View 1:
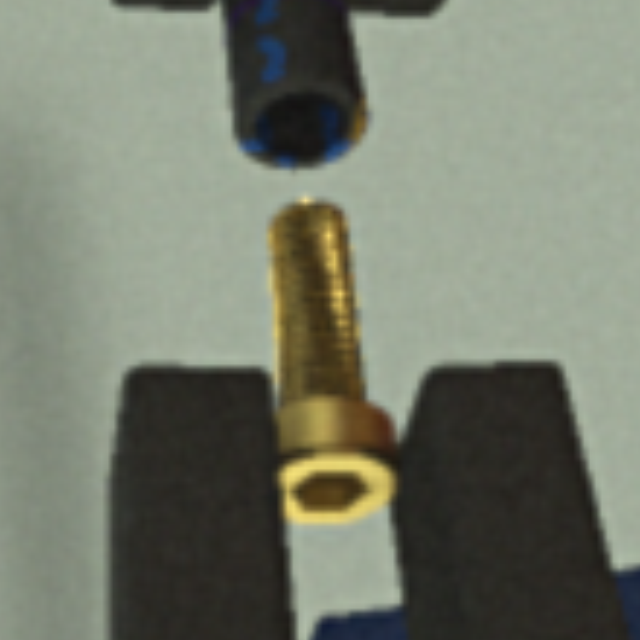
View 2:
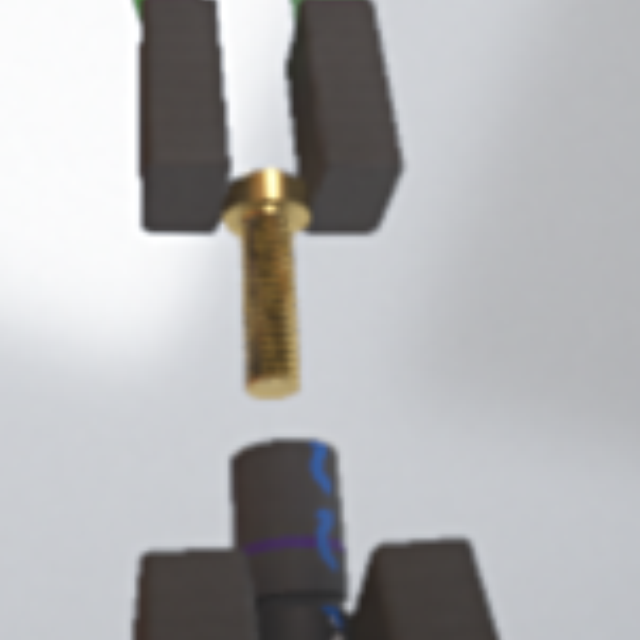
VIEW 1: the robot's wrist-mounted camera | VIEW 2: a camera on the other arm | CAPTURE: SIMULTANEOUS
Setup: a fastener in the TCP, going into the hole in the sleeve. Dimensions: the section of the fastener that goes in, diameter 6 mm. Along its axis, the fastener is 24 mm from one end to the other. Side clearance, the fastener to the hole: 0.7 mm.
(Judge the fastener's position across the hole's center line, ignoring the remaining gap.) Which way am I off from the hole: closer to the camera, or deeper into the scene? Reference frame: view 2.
Deeper into the scene.
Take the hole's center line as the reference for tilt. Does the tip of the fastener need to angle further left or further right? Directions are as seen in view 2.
Further right
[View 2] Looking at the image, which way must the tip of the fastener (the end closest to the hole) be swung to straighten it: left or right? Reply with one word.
right
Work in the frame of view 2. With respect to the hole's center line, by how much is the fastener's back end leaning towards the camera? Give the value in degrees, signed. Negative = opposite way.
0
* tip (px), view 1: x=307, y=224
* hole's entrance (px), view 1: x=301, y=126
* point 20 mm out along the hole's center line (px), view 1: x=328, y=323
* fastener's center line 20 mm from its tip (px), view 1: x=325, y=436
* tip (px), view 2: x=272, y=390
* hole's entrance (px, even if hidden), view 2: x=283, y=454
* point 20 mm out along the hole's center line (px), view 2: x=269, y=275
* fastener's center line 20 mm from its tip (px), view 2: x=266, y=222
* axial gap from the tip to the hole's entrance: 8.0 mm
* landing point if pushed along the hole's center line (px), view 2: x=277, y=463
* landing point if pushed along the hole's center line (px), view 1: x=297, y=150
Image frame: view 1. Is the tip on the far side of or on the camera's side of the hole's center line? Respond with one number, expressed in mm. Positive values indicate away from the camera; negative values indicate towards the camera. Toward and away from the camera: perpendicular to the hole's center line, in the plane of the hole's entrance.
2.6
